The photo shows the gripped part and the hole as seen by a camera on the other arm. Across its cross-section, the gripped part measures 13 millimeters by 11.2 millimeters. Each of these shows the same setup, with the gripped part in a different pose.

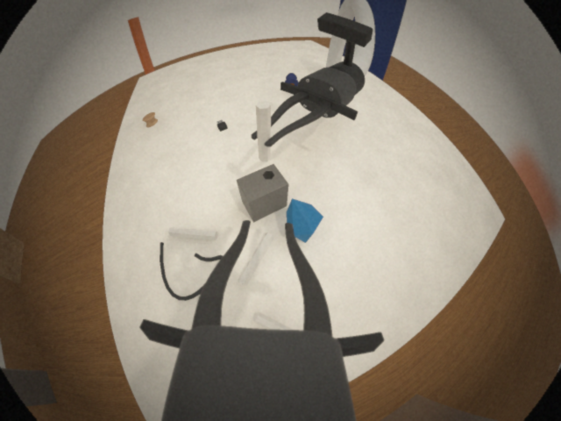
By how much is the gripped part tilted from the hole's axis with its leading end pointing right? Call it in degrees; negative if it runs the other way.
-1
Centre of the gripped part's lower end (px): [264, 157]
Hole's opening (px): [268, 175]
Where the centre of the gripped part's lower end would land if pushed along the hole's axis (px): [265, 173]

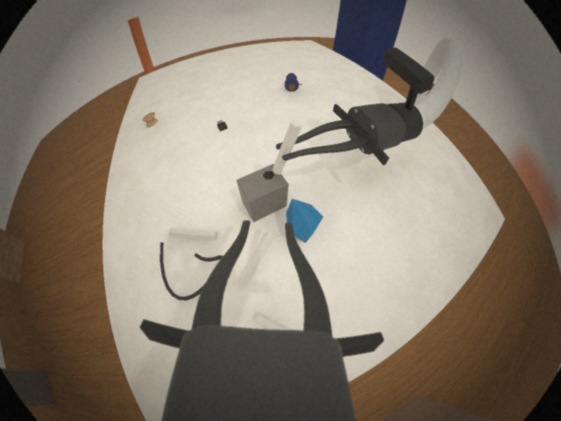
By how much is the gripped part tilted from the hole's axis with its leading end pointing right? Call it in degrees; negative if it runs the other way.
-15
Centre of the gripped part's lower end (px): [277, 170]
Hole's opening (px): [268, 175]
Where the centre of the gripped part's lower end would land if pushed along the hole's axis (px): [277, 171]

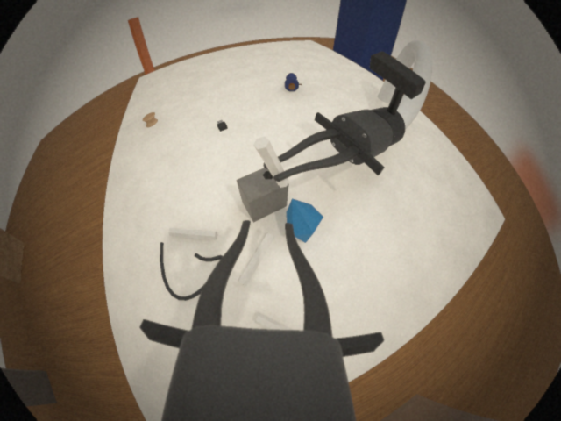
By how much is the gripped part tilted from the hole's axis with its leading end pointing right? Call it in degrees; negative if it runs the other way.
+16
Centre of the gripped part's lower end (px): [283, 182]
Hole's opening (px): [268, 175]
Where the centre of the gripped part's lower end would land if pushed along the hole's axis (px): [282, 192]

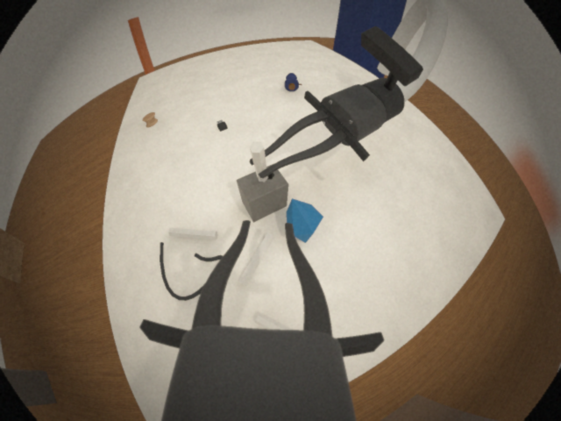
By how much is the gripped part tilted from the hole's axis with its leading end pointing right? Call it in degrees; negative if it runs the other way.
+2
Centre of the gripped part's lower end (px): [262, 177]
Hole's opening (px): [268, 175]
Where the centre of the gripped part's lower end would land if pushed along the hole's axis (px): [262, 178]

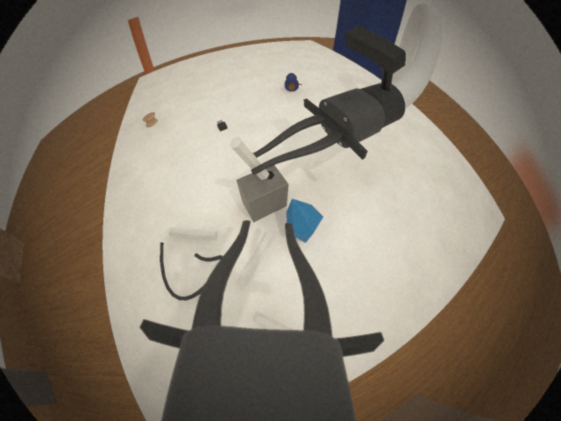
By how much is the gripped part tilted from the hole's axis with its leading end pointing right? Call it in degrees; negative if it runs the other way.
+19
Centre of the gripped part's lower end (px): [264, 175]
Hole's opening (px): [268, 175]
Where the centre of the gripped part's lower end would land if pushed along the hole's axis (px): [264, 177]

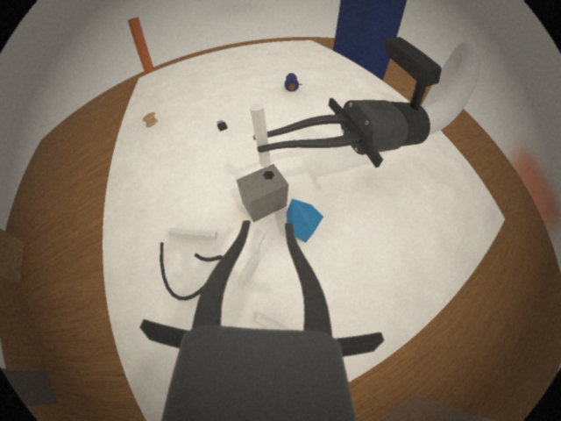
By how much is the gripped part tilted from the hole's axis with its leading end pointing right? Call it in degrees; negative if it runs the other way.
+4
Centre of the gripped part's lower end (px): [265, 163]
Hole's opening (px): [268, 175]
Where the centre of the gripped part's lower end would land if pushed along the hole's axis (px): [266, 176]

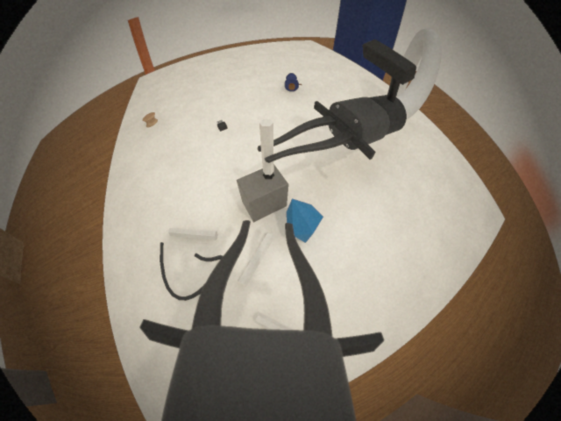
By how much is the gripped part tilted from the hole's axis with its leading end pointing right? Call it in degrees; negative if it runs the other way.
0
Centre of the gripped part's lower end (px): [268, 171]
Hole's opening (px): [268, 175]
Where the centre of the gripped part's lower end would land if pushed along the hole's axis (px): [268, 175]

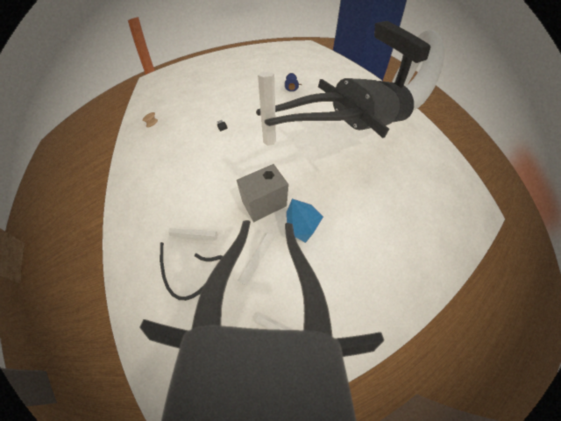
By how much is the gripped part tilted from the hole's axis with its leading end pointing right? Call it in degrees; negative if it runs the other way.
+1
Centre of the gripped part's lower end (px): [269, 141]
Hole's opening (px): [268, 175]
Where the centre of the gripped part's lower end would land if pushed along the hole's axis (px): [270, 176]
